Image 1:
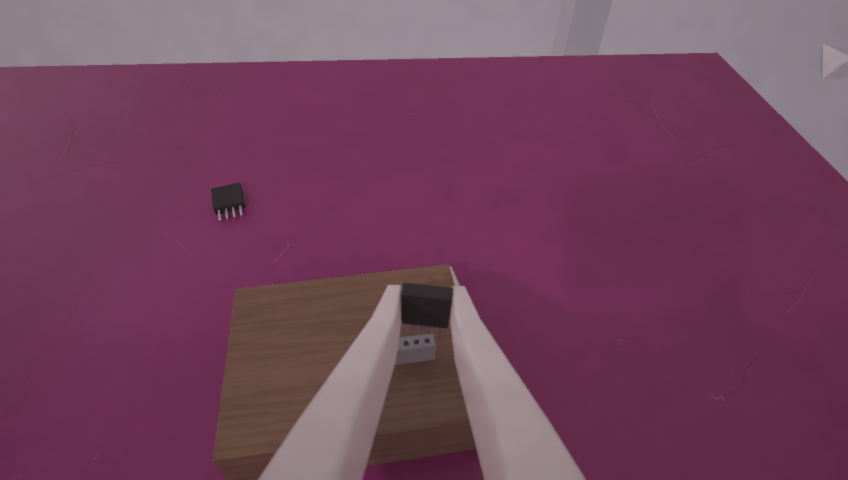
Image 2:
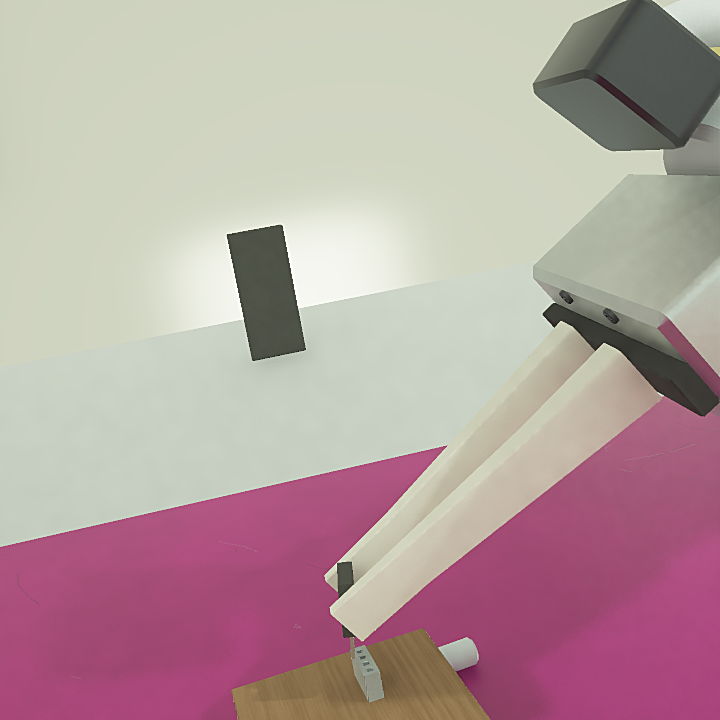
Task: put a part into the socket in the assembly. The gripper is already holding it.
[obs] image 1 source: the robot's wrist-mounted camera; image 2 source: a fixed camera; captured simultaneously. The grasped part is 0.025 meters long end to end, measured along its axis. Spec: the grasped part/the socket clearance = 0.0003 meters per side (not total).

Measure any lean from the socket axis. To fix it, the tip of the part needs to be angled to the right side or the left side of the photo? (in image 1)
It needs to be angled to the right side.

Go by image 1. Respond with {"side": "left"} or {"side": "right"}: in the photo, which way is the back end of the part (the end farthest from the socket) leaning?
{"side": "right"}

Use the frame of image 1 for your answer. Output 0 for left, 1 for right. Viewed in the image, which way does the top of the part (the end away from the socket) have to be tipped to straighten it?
0

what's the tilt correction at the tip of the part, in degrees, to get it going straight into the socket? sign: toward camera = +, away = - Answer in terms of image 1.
+4°

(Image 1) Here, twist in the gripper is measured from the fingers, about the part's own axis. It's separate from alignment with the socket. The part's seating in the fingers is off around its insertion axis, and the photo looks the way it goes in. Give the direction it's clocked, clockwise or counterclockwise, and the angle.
clockwise, 5°

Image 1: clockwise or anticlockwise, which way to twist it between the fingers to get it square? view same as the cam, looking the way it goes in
anticlockwise

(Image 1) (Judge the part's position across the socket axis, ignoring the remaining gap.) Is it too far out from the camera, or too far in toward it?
Too far out from the camera, 2.5 mm.

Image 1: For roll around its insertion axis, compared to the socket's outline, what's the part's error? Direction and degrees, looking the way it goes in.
Clockwise 14°

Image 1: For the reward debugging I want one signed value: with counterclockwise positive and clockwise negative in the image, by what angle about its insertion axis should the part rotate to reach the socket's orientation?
14°

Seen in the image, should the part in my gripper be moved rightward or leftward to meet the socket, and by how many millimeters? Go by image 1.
Leftward, 4.0 mm
